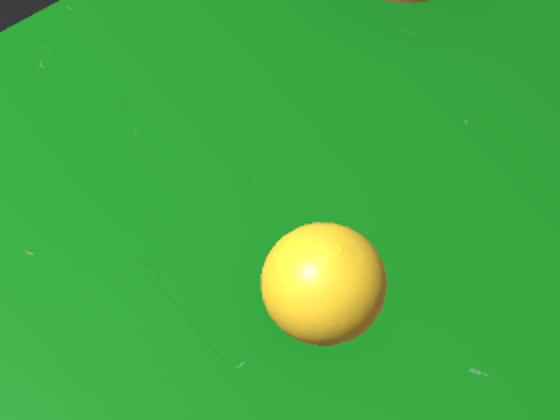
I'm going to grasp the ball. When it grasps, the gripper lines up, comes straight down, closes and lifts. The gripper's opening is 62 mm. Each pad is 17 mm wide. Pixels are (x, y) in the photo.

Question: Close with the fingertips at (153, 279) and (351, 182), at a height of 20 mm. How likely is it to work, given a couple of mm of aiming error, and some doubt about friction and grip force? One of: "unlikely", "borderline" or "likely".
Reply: unlikely
